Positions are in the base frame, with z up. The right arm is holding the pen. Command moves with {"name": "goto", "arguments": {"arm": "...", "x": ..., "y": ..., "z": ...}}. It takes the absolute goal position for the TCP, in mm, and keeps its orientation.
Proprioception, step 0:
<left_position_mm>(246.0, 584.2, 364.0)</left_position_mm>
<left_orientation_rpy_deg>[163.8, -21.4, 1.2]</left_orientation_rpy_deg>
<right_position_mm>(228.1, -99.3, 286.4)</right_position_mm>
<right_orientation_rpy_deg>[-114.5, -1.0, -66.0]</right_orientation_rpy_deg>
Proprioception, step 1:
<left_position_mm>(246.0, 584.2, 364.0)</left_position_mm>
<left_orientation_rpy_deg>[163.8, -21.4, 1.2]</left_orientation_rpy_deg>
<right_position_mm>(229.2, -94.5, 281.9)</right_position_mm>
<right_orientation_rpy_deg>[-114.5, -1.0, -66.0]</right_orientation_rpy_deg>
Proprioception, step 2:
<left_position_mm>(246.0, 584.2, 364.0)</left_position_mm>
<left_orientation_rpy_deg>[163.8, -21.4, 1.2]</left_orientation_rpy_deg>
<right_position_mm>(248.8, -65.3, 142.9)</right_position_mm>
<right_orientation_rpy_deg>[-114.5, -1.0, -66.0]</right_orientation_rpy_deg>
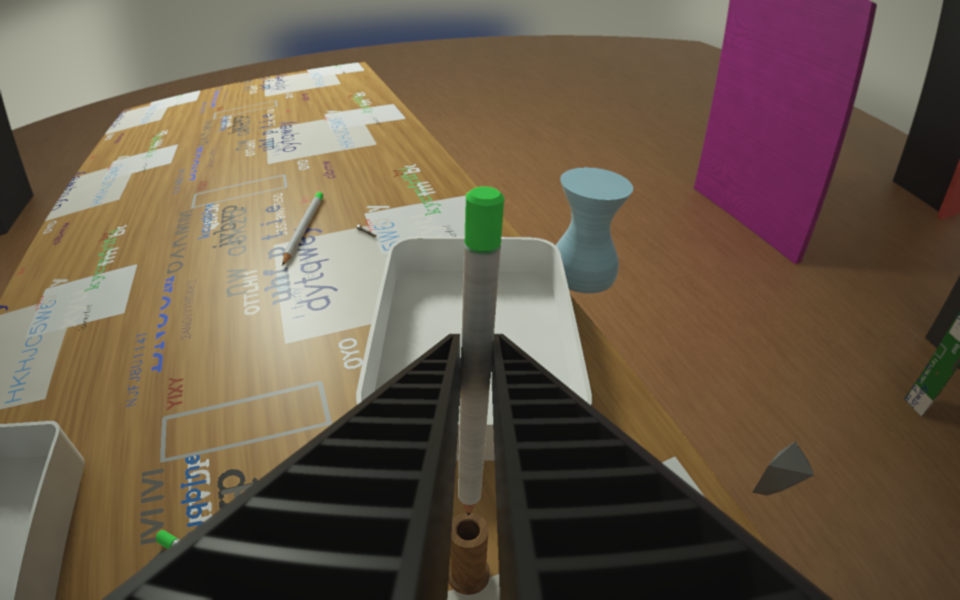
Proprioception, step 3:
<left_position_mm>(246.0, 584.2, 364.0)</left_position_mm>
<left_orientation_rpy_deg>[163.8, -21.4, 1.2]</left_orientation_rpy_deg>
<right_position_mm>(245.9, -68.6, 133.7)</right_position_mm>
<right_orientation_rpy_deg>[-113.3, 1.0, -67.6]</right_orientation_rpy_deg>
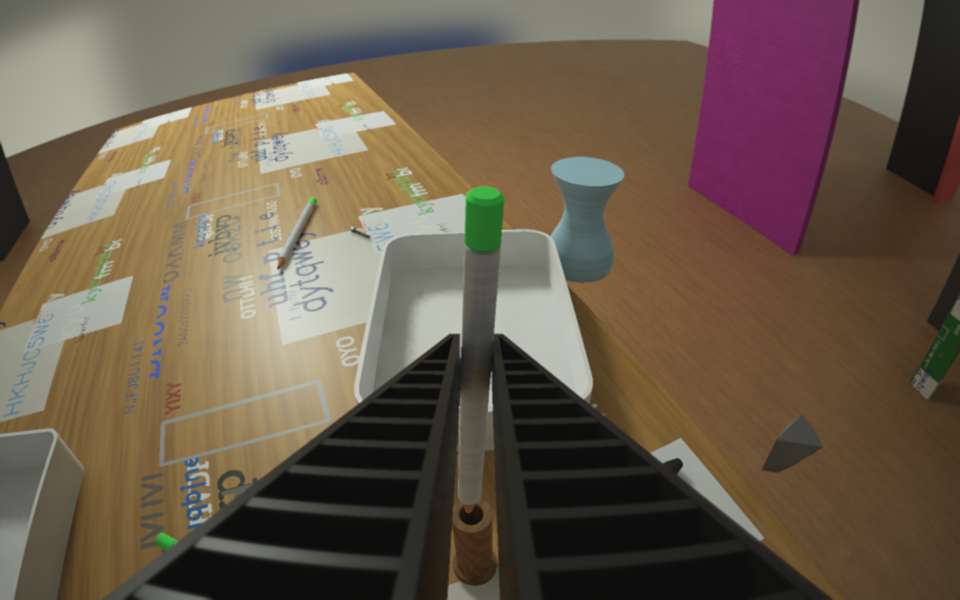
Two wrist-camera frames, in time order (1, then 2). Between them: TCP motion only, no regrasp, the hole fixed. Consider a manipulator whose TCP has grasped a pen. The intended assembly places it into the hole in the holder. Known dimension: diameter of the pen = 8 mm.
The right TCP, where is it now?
(245.9, -68.6, 133.7)

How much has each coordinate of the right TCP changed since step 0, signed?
(17.8, 30.7, -152.7)
